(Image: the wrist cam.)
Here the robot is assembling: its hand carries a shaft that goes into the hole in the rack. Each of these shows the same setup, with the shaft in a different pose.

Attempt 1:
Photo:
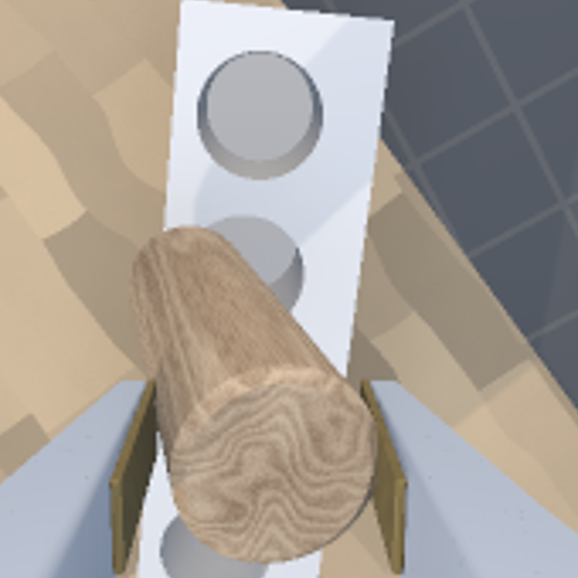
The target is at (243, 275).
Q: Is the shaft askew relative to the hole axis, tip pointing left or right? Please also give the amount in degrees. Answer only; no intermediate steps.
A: Left, 11°

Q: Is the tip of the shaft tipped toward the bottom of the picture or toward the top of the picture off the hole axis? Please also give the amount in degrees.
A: 0°

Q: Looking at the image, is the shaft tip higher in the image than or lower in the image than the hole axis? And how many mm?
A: 0 mm

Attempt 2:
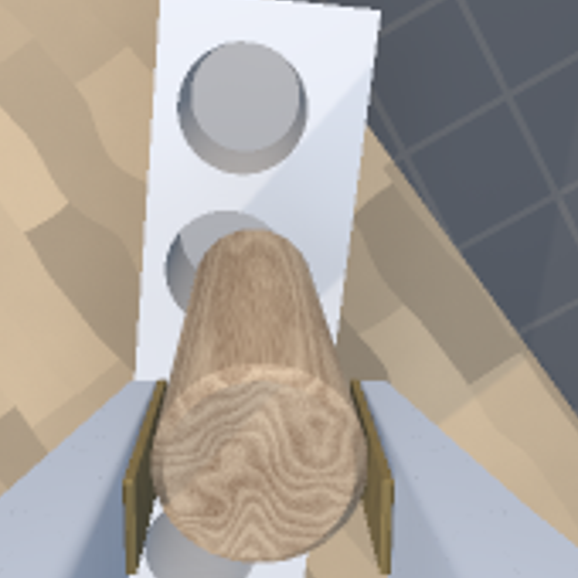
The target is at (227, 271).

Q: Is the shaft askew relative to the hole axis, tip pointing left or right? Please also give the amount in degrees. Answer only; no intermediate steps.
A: Left, 1°

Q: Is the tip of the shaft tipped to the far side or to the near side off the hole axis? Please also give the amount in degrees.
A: Far side, 2°

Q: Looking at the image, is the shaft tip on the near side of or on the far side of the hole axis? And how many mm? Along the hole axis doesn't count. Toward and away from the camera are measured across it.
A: Far side, 3 mm

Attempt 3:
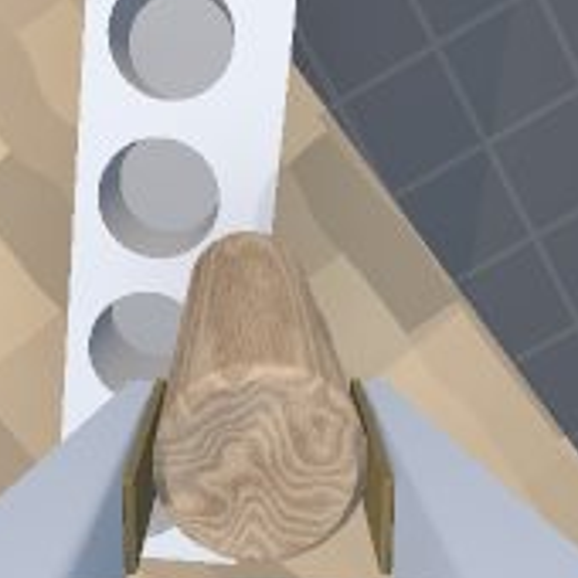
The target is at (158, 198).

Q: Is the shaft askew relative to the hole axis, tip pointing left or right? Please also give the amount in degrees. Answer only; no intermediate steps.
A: 0°

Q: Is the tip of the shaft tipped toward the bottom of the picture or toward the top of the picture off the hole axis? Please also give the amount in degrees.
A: Up, 1°

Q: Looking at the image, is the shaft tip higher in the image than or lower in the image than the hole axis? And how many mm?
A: Lower, 23 mm

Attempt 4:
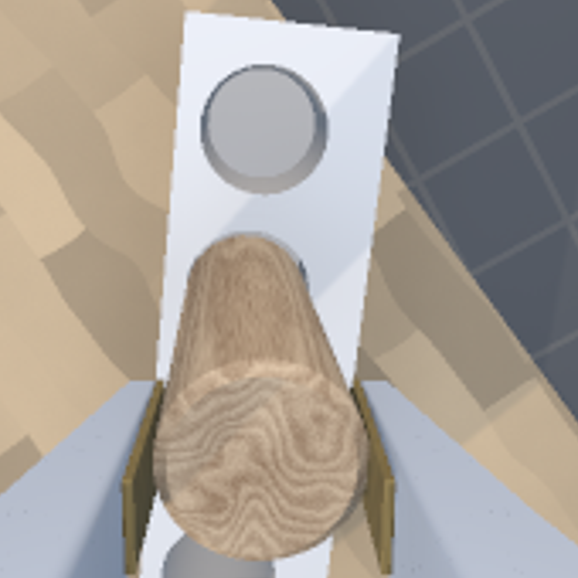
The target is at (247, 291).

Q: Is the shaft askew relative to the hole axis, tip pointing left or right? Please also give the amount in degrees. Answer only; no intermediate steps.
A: Left, 1°

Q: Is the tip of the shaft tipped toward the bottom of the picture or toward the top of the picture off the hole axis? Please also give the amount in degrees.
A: 0°

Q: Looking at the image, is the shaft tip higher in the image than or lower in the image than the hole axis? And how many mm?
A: 0 mm

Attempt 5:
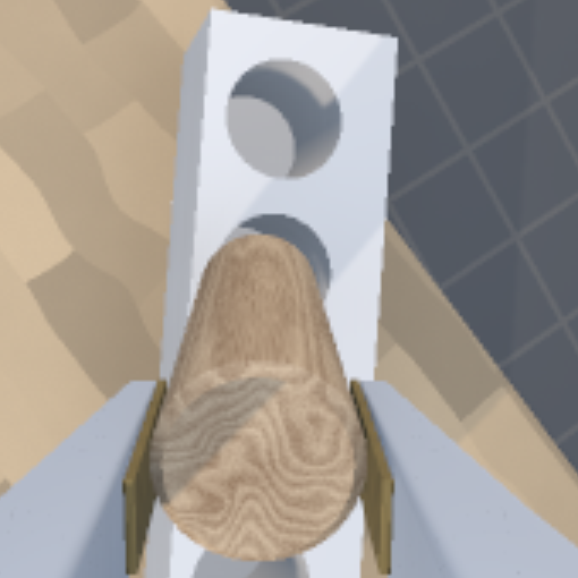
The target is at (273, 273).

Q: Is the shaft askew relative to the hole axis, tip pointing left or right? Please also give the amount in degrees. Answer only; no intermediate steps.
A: Right, 13°

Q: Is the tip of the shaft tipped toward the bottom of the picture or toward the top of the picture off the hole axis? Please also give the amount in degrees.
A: Up, 13°

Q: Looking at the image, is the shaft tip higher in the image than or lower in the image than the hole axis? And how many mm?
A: Lower, 5 mm

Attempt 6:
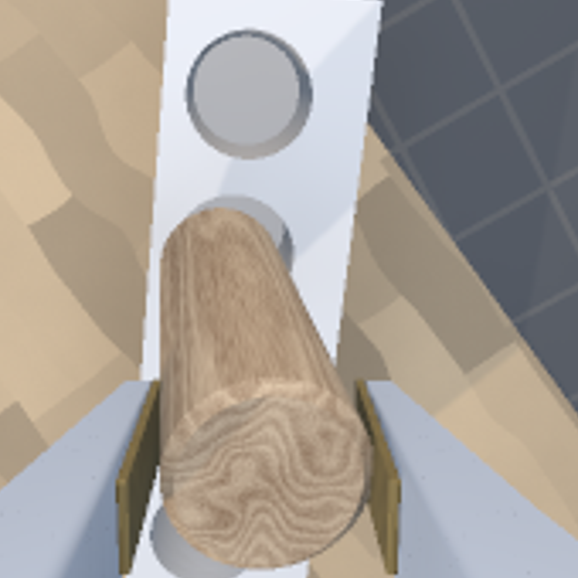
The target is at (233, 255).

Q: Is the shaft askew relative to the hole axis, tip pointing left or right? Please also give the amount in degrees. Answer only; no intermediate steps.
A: Left, 4°

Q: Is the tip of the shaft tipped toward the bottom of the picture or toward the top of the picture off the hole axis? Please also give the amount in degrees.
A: Up, 4°

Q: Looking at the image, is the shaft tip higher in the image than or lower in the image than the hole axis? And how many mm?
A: Lower, 1 mm

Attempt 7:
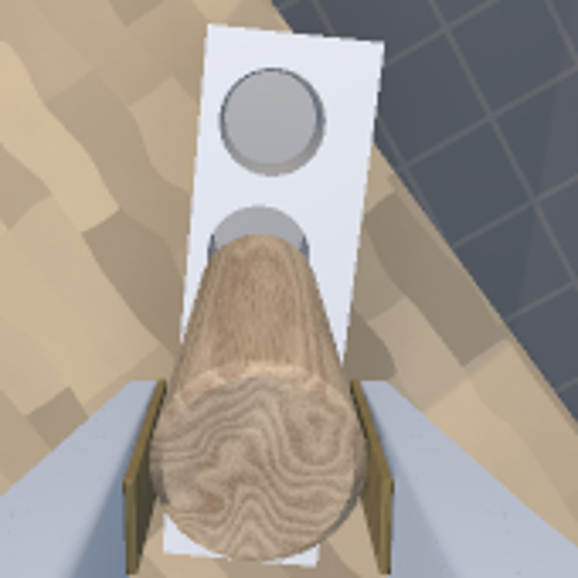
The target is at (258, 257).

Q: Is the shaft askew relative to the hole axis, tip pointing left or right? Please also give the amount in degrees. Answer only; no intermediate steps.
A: 0°

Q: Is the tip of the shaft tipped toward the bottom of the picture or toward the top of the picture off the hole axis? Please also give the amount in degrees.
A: 0°

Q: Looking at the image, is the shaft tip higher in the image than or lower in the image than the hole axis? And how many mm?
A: 0 mm

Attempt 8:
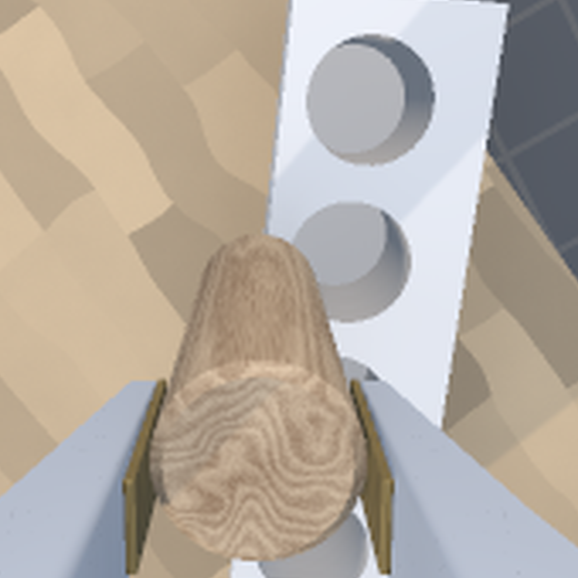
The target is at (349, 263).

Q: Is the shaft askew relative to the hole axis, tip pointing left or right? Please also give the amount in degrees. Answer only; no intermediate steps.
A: 0°

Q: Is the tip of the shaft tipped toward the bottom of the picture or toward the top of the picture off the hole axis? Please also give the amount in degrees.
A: 0°

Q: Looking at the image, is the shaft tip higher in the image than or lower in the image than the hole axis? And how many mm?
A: Lower, 7 mm
